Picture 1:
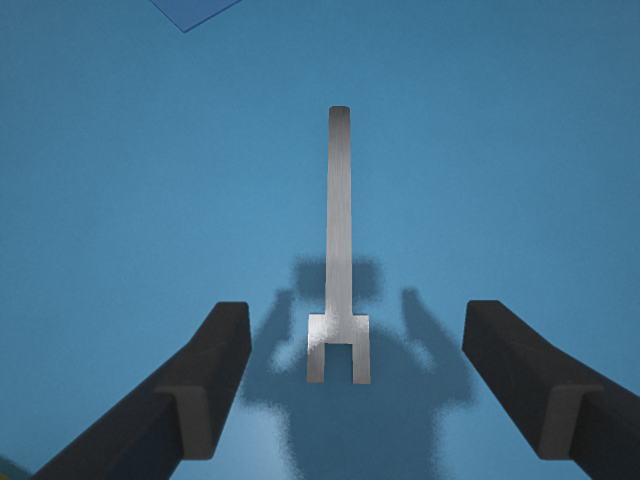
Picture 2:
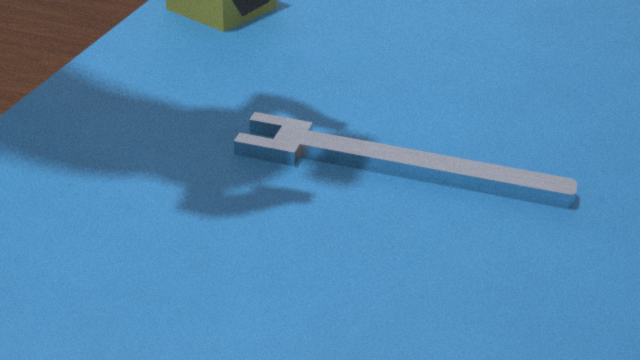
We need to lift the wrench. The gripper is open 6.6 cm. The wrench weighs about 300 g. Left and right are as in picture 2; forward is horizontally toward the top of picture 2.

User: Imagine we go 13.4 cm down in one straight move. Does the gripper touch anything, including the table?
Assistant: Yes.
